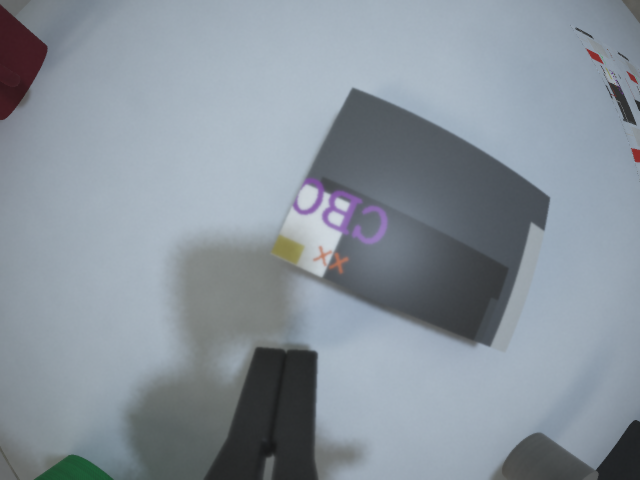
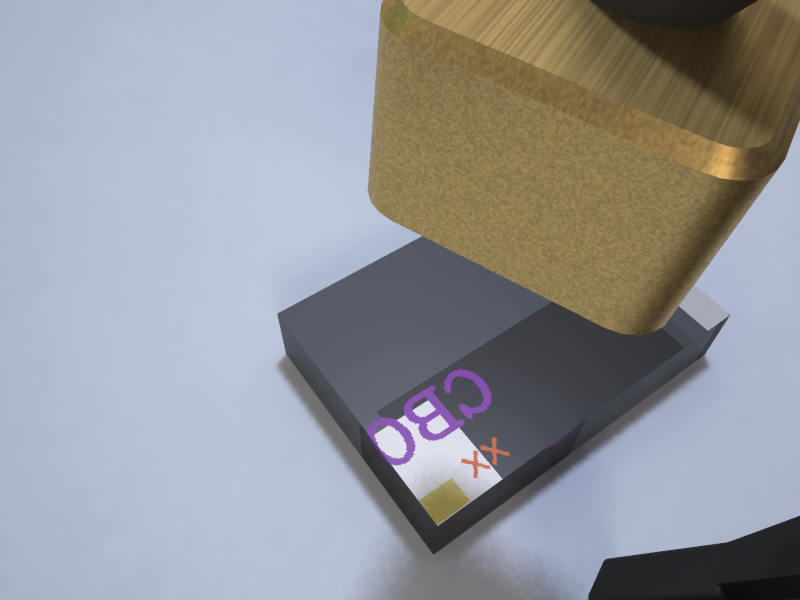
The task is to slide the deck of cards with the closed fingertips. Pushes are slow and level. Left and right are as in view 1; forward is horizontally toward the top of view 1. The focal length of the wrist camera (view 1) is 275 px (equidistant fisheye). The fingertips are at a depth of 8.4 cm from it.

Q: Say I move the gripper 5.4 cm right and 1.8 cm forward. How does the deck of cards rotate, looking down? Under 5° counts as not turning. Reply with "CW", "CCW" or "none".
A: CCW
